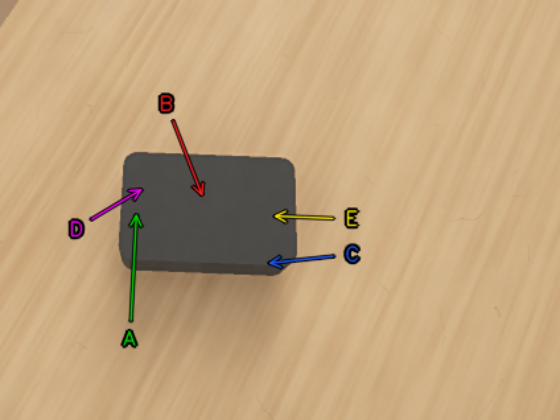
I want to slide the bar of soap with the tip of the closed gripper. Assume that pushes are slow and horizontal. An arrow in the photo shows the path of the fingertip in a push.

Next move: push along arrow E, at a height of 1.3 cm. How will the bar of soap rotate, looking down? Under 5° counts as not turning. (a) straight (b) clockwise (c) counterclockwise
a
